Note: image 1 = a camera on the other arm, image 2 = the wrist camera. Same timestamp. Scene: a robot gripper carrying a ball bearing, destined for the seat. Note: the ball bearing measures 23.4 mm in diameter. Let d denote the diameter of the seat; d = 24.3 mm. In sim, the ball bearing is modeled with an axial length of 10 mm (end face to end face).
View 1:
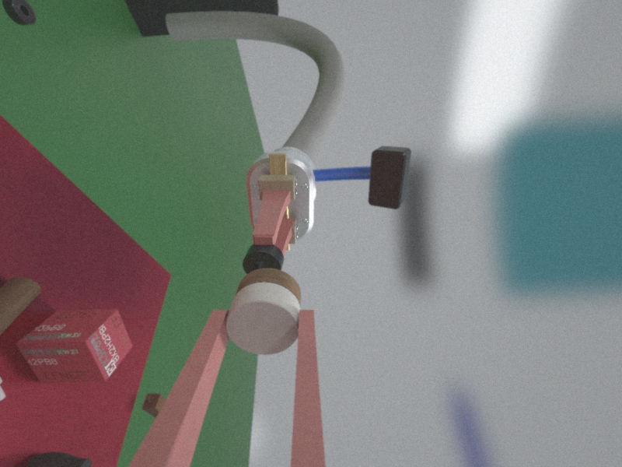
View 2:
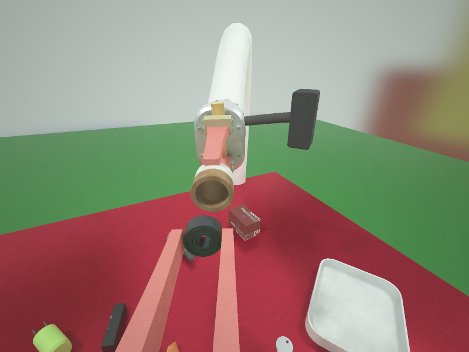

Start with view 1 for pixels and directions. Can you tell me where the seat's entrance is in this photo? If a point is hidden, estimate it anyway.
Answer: [269, 293]
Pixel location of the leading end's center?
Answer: [261, 267]
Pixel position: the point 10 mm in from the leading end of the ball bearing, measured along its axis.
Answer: [265, 257]
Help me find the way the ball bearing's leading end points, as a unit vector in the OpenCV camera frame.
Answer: [-0.10, 0.54, -0.84]
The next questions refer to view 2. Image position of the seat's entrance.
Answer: [212, 194]
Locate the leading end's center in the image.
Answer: [203, 231]
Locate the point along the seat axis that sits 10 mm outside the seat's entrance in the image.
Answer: [210, 202]
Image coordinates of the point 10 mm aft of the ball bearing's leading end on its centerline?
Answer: [203, 241]
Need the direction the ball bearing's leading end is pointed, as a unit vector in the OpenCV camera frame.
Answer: [-0.10, -0.38, 0.92]
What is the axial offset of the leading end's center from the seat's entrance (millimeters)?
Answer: 28 mm
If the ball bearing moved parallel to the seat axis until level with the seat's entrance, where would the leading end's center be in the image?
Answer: [208, 204]
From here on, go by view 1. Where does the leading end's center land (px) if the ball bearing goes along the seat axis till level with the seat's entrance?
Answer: [253, 298]
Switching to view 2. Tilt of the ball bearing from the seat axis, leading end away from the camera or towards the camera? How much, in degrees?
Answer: Away, 7°
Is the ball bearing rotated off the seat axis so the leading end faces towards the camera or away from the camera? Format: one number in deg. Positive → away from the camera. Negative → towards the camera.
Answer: 7
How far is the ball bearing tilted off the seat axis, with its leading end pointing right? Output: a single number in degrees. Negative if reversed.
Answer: -4
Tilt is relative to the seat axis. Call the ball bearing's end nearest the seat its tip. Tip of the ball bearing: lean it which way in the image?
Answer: Right
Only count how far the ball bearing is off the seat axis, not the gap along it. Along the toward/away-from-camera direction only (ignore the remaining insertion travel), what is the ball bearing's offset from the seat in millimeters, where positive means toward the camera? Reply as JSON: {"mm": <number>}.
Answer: {"mm": -9}
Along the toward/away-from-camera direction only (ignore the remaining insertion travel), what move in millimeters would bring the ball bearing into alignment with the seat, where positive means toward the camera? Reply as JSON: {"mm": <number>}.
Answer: {"mm": 9}
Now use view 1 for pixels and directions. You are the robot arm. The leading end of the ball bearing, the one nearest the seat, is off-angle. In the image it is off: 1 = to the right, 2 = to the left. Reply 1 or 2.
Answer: 2
